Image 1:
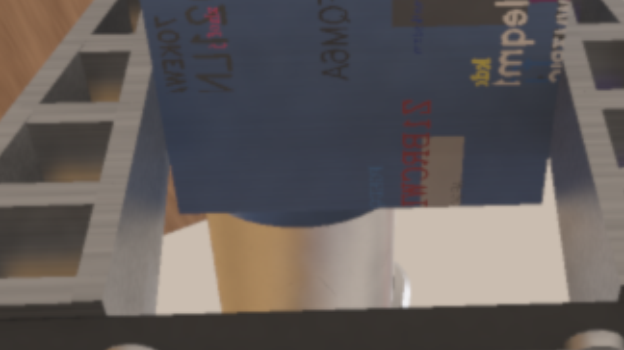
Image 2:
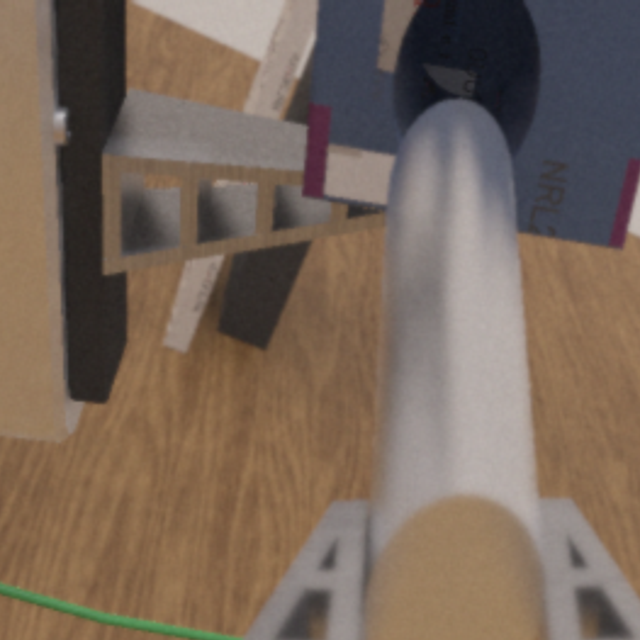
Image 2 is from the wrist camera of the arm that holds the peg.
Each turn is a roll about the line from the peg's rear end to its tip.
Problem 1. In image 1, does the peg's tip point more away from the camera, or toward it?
toward
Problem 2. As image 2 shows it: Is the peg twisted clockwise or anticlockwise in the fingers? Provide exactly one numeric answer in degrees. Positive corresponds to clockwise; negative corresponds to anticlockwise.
7
